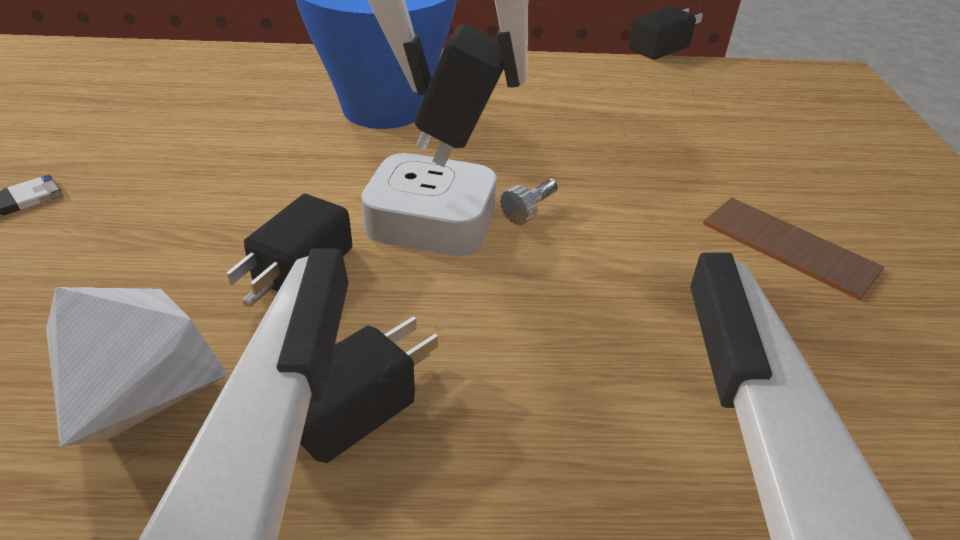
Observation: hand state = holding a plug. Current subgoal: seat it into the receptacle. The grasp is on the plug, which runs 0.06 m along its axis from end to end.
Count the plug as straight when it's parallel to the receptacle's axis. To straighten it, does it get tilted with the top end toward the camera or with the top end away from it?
Top away
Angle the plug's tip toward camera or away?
toward
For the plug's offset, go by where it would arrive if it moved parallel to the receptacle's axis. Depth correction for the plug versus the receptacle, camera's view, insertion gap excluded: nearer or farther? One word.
farther
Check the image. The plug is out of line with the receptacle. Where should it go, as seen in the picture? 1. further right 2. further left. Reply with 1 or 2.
2
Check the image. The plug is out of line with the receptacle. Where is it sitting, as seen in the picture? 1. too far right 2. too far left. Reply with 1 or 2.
1
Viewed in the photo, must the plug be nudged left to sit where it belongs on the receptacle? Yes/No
Yes
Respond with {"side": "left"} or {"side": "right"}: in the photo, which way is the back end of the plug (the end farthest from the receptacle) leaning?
{"side": "right"}
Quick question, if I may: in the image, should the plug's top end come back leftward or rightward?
It should come back 20° leftward.
